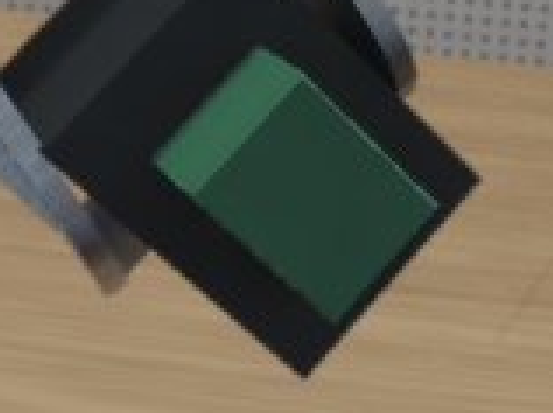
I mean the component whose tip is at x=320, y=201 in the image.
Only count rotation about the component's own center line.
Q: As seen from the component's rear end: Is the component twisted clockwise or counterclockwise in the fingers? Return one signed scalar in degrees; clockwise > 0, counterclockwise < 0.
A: +15
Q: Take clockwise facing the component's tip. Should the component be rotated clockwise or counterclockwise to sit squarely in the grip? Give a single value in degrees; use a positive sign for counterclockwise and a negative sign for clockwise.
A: -15
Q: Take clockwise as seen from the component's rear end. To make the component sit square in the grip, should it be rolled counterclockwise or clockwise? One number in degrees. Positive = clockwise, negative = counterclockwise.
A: -15
